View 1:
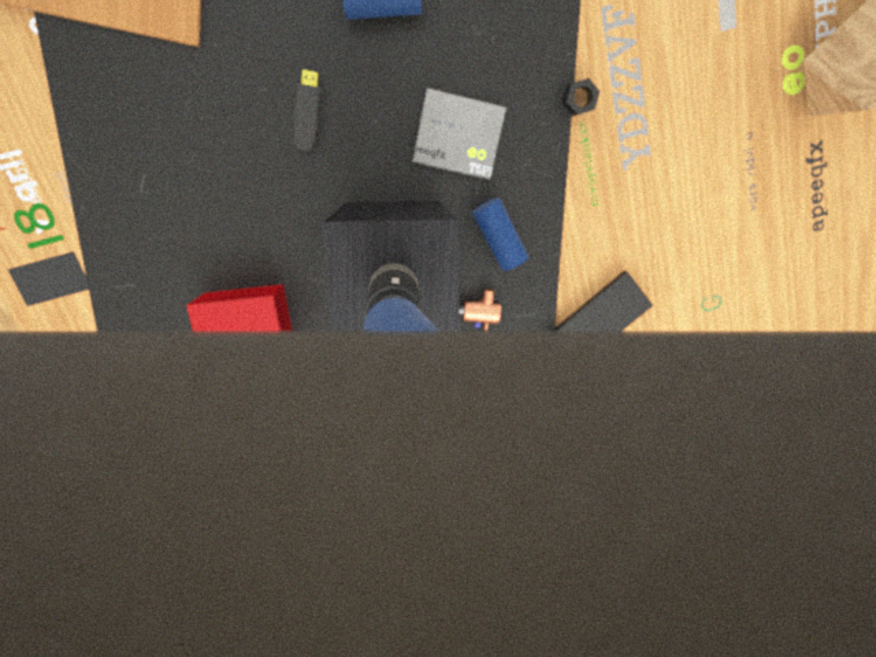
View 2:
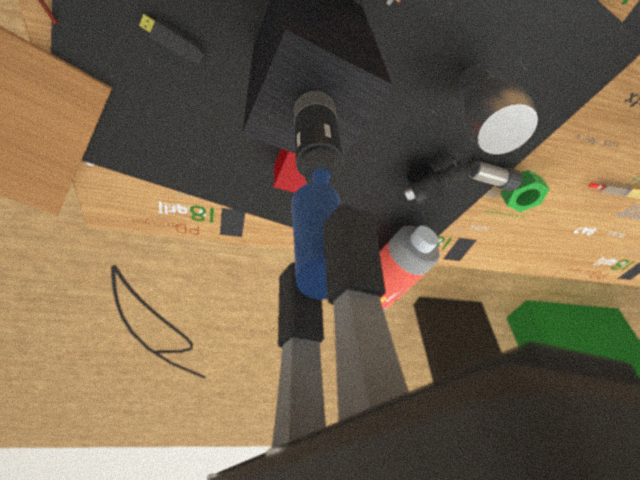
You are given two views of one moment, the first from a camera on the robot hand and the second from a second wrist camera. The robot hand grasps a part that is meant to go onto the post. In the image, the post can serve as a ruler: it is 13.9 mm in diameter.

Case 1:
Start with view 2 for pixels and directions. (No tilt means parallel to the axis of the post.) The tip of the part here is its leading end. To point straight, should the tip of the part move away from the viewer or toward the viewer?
toward

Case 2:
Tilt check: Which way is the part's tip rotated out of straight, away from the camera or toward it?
The tip is rotated 9° away from the camera.

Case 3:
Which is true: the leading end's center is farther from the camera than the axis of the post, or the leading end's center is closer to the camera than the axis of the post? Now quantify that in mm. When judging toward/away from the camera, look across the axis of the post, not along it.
closer, 2.0 mm

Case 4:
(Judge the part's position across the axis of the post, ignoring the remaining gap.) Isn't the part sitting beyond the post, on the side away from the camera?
No
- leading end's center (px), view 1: (394, 327)
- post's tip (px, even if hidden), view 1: (394, 327)
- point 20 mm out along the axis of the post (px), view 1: (393, 350)
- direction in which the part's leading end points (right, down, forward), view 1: [-0.24, -0.25, 0.94]
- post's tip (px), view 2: (321, 184)
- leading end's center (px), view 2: (315, 202)
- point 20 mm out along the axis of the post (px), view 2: (325, 223)
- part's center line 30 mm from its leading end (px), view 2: (324, 261)
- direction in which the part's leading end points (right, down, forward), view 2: [-0.09, -0.63, 0.77]
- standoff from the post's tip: 11.5 mm
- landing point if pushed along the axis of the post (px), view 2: (313, 181)
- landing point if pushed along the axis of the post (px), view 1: (394, 316)

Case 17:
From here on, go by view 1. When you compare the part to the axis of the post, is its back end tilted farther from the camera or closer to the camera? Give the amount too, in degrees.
closer, 3°
